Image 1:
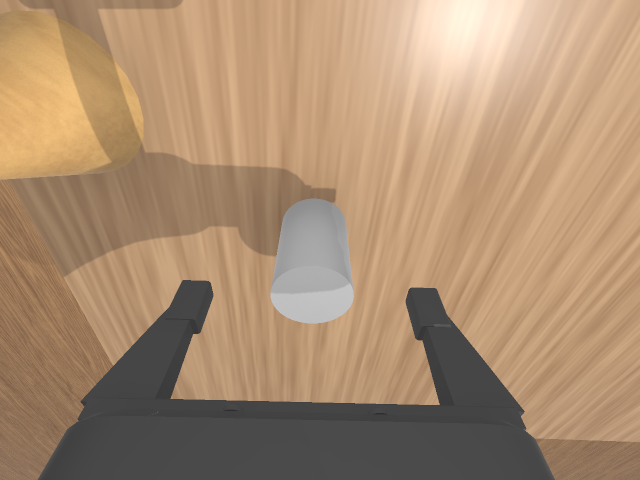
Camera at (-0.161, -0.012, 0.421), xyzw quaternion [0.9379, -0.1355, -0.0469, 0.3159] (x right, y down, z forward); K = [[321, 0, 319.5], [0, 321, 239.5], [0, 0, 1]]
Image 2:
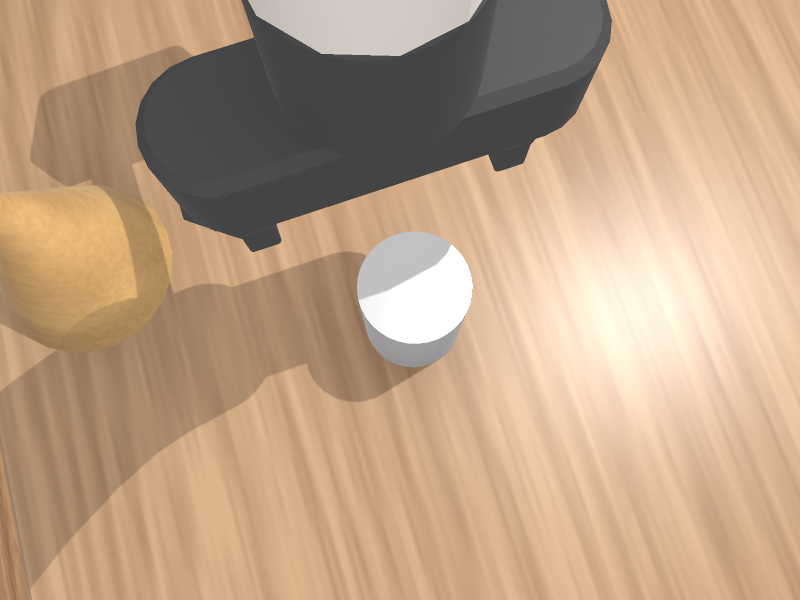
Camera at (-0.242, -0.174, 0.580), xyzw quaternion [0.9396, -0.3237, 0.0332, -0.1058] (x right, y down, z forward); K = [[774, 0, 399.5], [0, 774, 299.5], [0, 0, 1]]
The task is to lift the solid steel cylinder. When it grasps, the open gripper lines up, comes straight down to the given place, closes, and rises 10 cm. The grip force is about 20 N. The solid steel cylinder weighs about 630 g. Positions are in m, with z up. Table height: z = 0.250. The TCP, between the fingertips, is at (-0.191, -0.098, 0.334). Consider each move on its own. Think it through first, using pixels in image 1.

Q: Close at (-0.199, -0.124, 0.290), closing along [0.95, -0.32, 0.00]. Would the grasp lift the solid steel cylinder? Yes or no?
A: Open fingertips: (243, 264) and (380, 268)
Their height above the table: 0.040 m
Way in: clear.
The fingers overlap it by 0.022 m from their tips.
Width at the pads: 0.040 m
Once gripped, the pads press on it head-on.
Weight: about 630 g
Center of mass: (313, 256), 0.001 m horizontally from the middle of where it's gripped
The pads can hold that.
Answer: Yes

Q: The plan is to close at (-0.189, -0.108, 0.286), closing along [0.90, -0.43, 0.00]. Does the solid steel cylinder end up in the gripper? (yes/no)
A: Open fingertips: (248, 226) and (390, 244)
Their height above the table: 0.036 m
Way in: clear.
The fingers overlap it by 0.026 m from their tips.
They meet a corner or a slope.
That's too steep for friction to hold.
Answer: no
